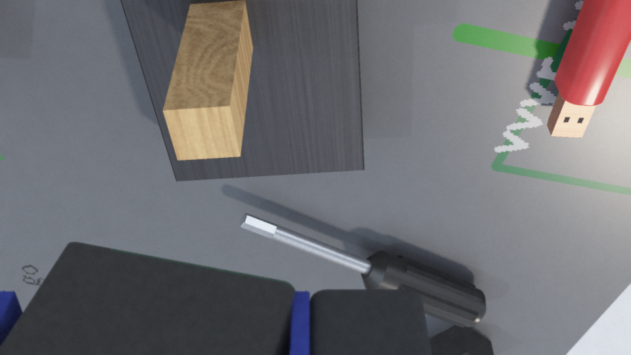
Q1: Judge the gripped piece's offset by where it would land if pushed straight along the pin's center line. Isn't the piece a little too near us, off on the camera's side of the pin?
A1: Yes

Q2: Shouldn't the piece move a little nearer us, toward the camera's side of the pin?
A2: No

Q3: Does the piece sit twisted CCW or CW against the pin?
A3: It sits twisted 5° CW.

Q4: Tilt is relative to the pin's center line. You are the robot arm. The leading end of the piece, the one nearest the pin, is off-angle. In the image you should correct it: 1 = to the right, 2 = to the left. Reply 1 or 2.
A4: 2

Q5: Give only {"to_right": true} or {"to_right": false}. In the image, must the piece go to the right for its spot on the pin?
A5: {"to_right": false}

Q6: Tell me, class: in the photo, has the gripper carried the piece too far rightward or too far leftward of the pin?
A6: It has carried it too far rightward.

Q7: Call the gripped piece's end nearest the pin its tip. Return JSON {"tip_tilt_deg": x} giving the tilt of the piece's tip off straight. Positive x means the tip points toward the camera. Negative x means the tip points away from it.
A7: {"tip_tilt_deg": 3}

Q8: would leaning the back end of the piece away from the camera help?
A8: no
